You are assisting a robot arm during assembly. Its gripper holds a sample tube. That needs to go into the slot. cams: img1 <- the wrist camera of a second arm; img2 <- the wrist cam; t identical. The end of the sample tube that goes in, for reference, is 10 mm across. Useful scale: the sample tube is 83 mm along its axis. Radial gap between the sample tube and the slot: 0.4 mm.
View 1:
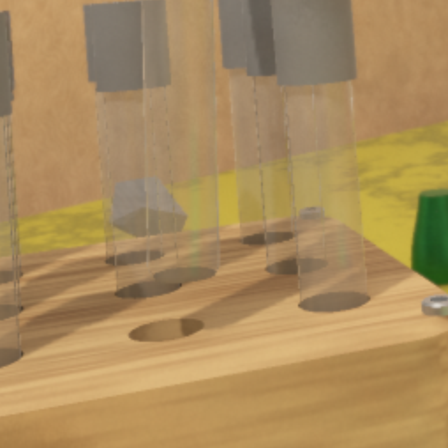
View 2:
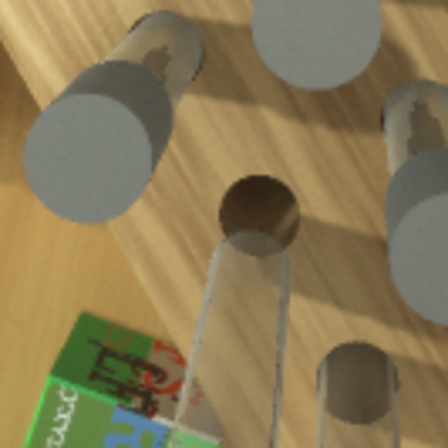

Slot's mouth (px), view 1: (166,329)
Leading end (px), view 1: (184,274)
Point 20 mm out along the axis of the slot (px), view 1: (156,187)
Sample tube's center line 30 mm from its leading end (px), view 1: (178,59)
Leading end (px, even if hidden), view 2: (251,266)
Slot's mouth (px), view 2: (259,215)
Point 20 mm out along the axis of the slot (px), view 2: (247,277)
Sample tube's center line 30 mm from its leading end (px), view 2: (230,401)
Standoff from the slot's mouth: 7.8 mm
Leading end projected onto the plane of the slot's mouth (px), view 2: (255,242)
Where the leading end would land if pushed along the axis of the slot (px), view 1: (188,330)

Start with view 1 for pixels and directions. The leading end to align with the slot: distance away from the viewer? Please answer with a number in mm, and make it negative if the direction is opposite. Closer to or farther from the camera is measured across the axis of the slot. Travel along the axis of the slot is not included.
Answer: 1.9

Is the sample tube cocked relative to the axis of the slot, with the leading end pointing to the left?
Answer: Yes

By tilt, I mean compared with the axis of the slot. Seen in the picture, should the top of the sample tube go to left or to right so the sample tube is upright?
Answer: left

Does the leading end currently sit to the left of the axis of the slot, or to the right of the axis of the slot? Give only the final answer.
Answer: Right

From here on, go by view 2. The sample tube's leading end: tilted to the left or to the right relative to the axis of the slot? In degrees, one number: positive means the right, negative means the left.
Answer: -1
